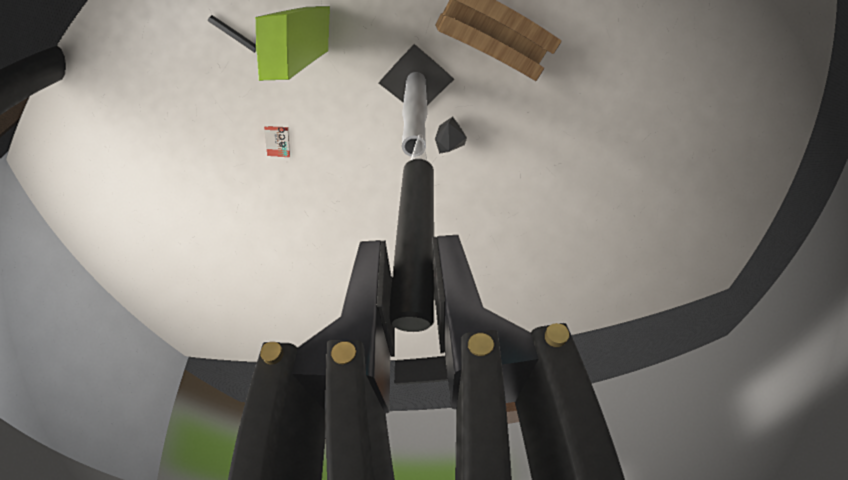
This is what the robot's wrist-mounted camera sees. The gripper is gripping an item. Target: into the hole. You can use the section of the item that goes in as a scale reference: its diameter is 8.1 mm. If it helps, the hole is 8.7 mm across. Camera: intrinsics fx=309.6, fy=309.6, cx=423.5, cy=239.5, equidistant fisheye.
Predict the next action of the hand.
Swing the item's rear end 6° to the near side, pivoting on its tip. Move the item 2.9 mm left and 7.6 mm to the far side. Then slide it straight in.
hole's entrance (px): [413, 146]
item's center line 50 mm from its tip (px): [416, 216]
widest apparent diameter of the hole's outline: 18 px
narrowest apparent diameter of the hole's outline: 16 px
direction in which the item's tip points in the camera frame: [0.02, -0.77, 0.63]
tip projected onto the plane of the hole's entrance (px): [420, 131]
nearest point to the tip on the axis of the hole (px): [413, 150]
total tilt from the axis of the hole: 6°
